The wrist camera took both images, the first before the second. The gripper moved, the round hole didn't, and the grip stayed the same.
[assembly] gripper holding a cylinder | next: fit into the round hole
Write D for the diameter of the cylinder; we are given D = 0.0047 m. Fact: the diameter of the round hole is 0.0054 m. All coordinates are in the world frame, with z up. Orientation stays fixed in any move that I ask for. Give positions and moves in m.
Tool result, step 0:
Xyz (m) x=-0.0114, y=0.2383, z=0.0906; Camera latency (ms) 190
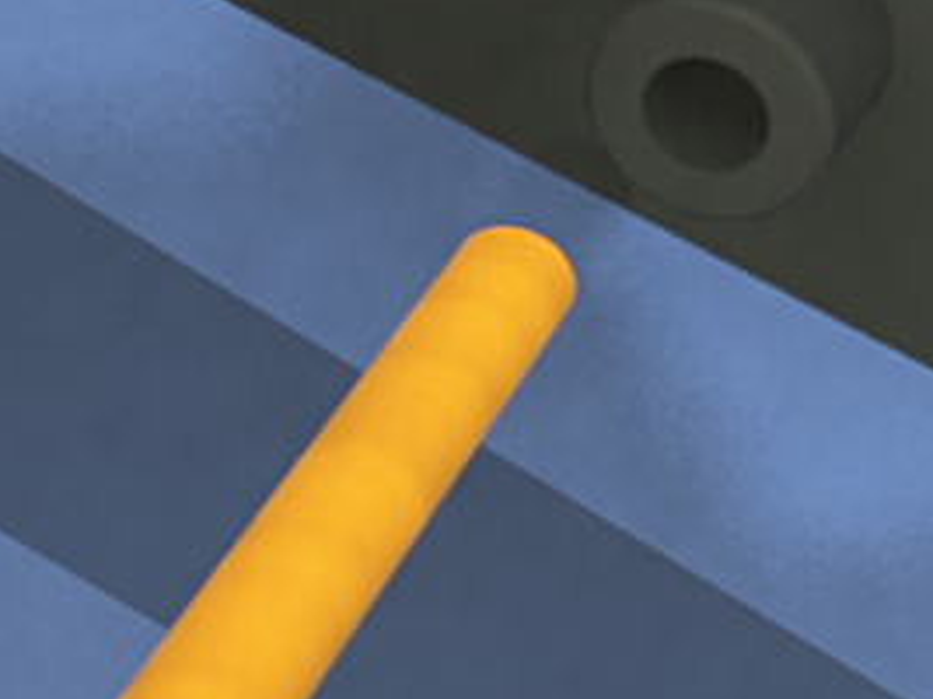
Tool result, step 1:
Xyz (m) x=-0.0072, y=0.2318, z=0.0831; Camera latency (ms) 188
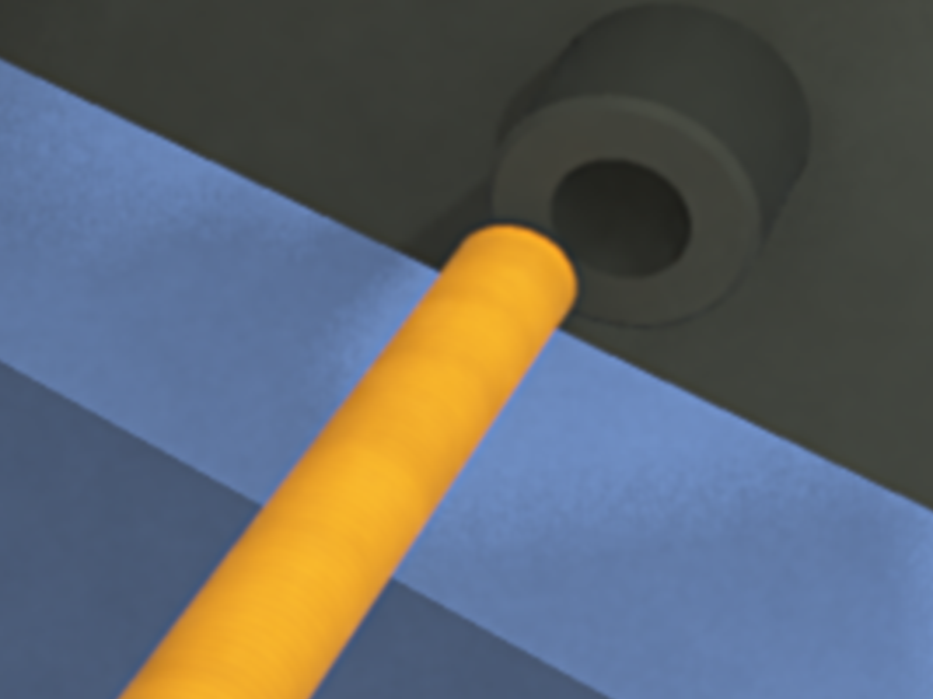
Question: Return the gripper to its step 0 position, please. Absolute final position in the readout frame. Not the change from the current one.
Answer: x=-0.0114, y=0.2383, z=0.0906
